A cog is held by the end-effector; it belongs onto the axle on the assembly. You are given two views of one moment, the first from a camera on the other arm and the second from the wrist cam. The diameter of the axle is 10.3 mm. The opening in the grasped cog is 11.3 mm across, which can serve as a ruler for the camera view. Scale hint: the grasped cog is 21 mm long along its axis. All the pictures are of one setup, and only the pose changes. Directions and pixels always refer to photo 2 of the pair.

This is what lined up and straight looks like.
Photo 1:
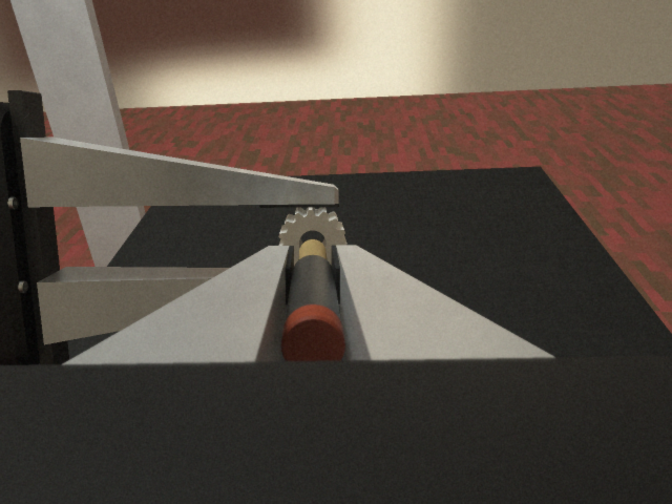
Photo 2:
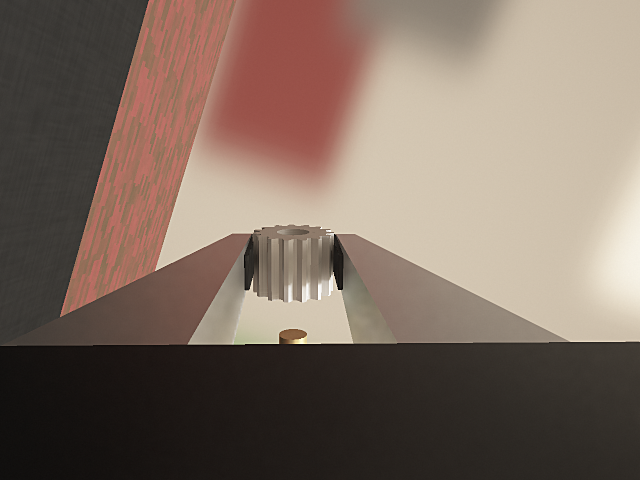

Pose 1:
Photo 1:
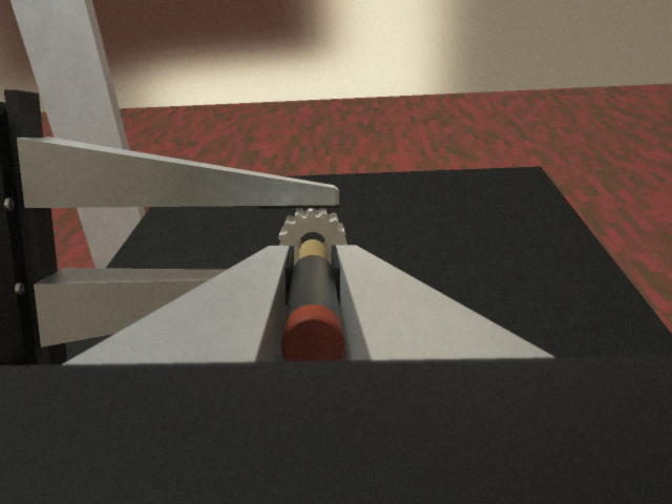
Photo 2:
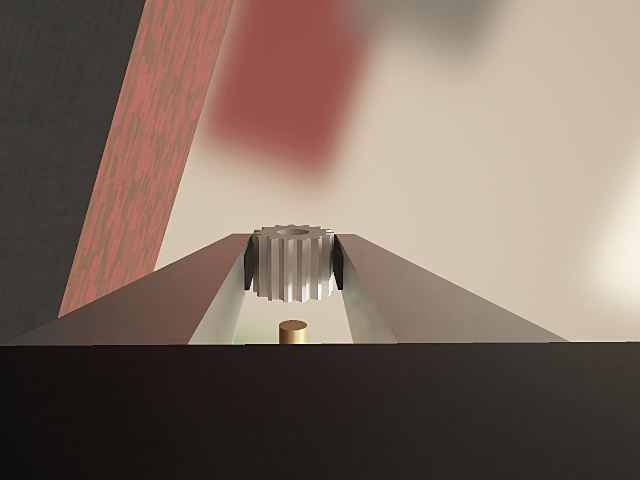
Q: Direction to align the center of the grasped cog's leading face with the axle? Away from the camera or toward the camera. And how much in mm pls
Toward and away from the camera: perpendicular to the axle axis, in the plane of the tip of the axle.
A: 0 mm
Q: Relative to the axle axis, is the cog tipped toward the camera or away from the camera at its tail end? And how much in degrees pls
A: 0°
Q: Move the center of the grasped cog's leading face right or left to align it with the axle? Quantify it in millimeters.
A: 0 mm
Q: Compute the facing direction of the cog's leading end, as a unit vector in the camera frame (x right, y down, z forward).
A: [-0.01, 0.98, 0.21]
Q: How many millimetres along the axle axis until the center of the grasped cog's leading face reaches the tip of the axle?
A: 13 mm

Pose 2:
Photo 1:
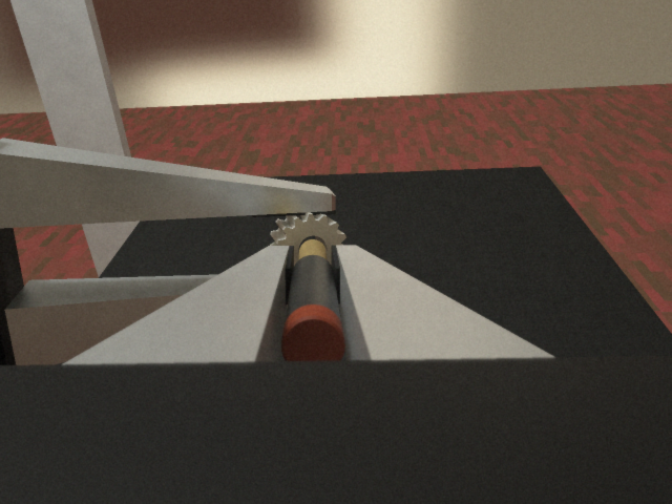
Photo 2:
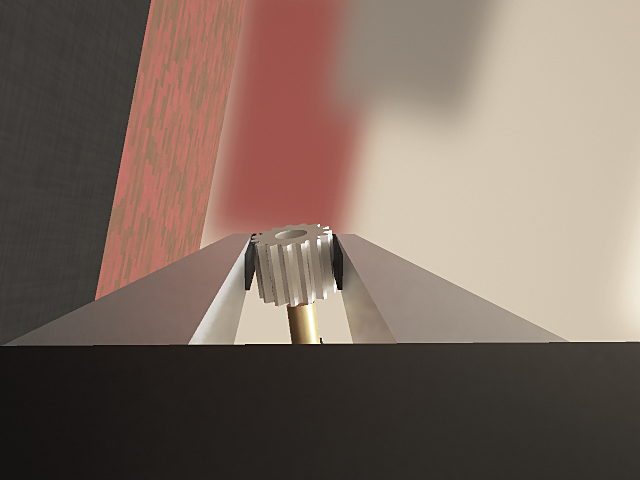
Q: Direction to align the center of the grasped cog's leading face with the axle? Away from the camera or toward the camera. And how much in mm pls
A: 0 mm
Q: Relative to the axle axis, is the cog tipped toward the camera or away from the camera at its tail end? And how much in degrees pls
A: toward, 12°
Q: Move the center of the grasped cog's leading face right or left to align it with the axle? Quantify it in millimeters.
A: 0 mm
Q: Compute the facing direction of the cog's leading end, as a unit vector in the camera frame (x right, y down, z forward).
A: [0.12, 0.96, 0.27]
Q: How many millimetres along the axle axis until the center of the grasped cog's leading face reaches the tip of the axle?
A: 5 mm

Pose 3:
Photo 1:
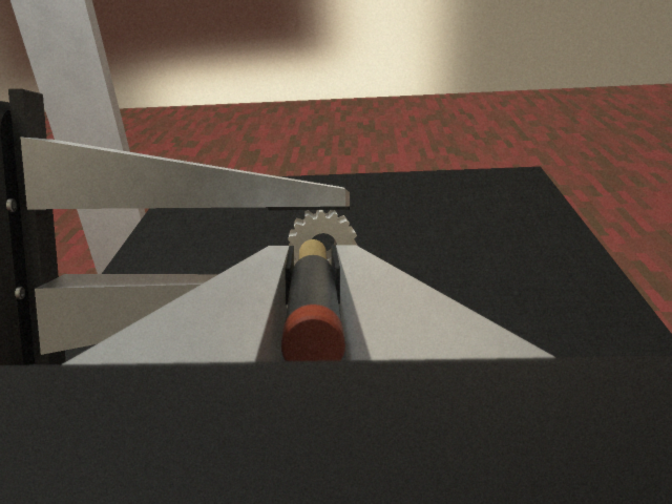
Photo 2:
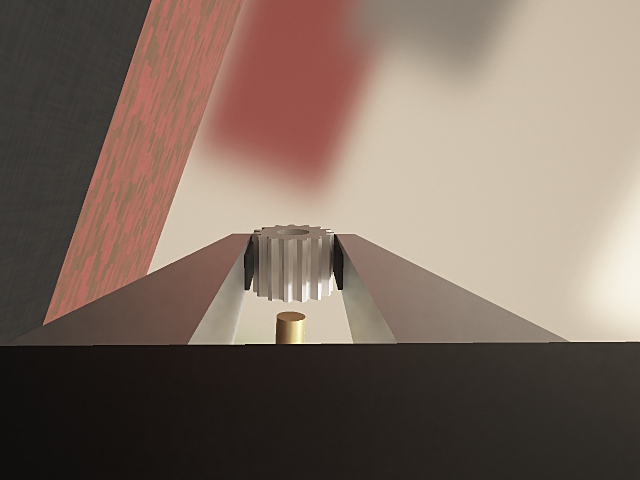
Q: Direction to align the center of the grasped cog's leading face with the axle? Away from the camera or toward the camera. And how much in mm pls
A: toward, 4 mm
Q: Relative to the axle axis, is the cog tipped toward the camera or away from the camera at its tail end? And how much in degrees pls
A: toward, 1°
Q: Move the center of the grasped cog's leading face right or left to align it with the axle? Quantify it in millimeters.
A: 0 mm
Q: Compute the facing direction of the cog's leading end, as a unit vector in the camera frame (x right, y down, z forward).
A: [-0.01, 0.98, 0.21]
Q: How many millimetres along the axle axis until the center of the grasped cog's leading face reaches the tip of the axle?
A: 8 mm
